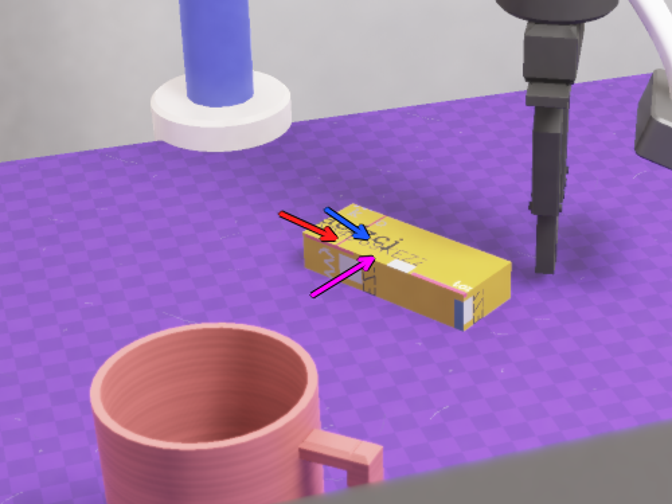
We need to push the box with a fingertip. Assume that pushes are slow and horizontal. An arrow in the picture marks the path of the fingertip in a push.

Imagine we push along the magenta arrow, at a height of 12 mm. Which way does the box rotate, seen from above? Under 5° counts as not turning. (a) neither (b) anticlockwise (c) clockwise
c
